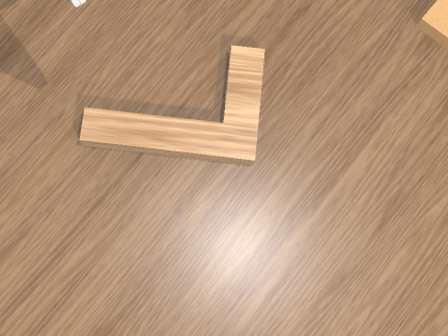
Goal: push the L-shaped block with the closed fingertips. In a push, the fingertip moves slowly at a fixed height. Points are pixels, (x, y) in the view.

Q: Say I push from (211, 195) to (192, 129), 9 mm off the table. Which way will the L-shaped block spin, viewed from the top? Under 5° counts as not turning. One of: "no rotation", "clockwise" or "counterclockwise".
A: no rotation
